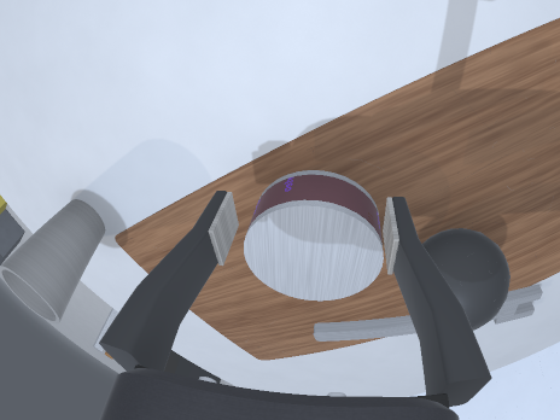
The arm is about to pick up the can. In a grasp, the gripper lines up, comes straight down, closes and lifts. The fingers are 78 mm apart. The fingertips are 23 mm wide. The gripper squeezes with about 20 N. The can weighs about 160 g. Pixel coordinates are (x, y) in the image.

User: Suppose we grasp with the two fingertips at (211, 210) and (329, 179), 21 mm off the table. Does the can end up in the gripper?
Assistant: No.
